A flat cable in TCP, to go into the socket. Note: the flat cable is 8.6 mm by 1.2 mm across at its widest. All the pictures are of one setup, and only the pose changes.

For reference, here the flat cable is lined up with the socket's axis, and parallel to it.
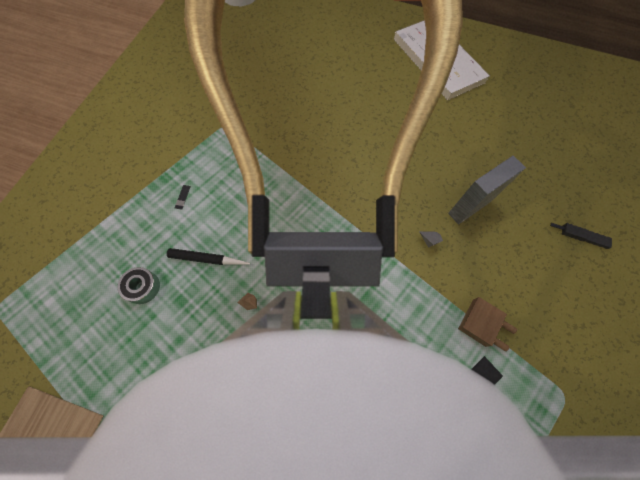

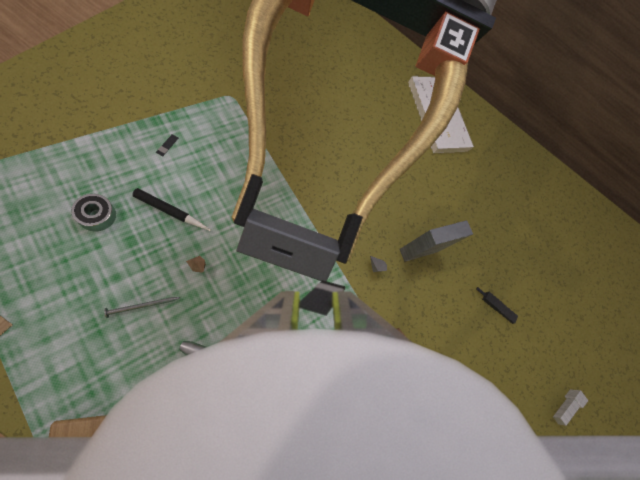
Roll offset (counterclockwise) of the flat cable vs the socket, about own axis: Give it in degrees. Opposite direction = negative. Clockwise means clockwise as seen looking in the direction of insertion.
11.6

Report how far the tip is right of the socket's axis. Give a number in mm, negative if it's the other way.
20.6

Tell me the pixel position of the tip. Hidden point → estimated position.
(333, 284)

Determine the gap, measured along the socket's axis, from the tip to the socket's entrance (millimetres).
25.1 mm
